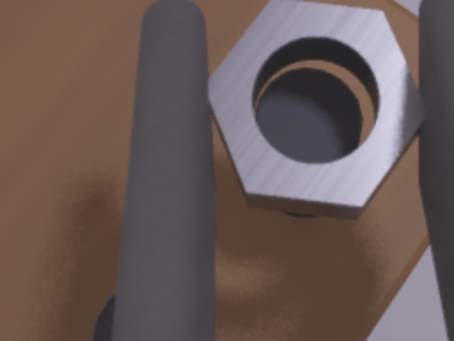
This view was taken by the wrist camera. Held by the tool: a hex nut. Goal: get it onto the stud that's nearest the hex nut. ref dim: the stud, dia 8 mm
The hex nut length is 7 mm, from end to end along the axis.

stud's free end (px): (308, 120)
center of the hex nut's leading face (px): (314, 120)
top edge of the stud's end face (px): (308, 67)
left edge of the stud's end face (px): (254, 120)
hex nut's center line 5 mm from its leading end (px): (315, 105)
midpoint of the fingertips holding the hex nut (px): (314, 95)
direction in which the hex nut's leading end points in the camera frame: [-0.03, 0.40, 0.91]
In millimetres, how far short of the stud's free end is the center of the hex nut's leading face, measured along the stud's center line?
Hard to tell from nearly end-on: probably 0 to 8 mm. A look from the side would settle it.
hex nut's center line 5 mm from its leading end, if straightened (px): (315, 105)
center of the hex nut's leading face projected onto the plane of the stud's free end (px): (313, 128)
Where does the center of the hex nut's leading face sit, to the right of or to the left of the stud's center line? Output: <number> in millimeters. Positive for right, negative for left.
0.4
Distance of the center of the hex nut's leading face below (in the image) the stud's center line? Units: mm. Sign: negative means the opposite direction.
0.6
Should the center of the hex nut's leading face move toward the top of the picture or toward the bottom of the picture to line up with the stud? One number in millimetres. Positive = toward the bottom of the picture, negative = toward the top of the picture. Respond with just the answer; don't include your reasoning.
-0.6
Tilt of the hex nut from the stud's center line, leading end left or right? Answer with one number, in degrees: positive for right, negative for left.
0
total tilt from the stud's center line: 0 deg
